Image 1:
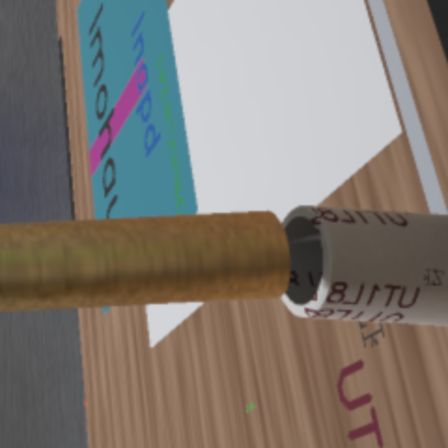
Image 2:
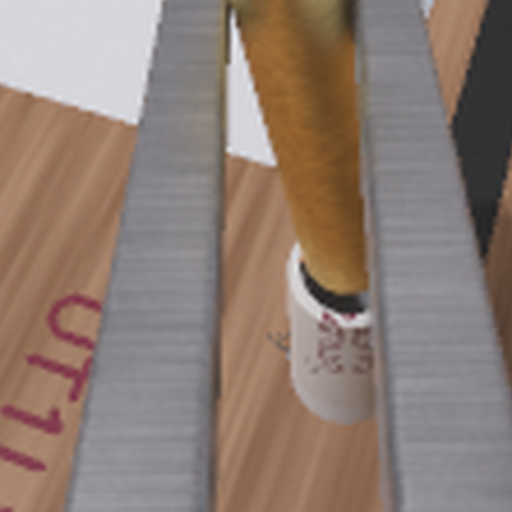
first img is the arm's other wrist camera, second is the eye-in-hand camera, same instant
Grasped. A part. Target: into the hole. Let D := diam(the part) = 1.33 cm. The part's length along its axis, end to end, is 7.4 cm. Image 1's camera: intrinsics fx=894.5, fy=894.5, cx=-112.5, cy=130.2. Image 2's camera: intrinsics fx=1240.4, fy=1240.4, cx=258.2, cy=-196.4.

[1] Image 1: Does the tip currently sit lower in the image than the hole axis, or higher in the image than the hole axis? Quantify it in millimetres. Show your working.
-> Tip at (271, 254), hole at (299, 260)
Gap along the axis ≈ 4.1 mm
Pushed straight in, it lands at (298, 255)
Its miss has a component of 4.6 px up in the image
Scale that way ≈ 6.62 px/mm
Offset = 4.6 / 6.62 = 0.7 mm
=> higher, 0.7 mm
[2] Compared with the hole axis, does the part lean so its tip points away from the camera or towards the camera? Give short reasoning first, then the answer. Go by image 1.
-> Tip at (271, 254)
30 mm back along its center line: (74, 264)
If it were straight, that would be at (77, 241)
The difference has a component of 4.3 px away from the camera
At about 1.76 px/mm, that's 4.3 / 1.76 = 2.4 mm
Its tail end leans asin(2.4 / 30) = 5° that way, so its tip points towards the camera
=> towards
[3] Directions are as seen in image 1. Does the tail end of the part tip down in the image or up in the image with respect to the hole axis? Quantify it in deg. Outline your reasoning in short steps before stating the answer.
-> Tip at (271, 254)
30 mm back along its center line: (74, 264)
If it were straight, that would be at (77, 241)
The difference has a component of 22.9 px down in the image
At about 6.64 px/mm, that's 22.9 / 6.64 = 3.4 mm
Its tail end leans asin(3.4 / 30) = 7° that way, so its tip points up in the image
=> down, 7°
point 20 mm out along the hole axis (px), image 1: (170, 252)
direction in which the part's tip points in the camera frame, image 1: [1.00, -0.05, -0.02]
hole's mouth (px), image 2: (347, 268)
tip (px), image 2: (349, 247)
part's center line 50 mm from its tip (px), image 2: (297, 27)
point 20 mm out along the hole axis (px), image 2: (350, 189)
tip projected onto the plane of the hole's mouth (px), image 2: (348, 263)
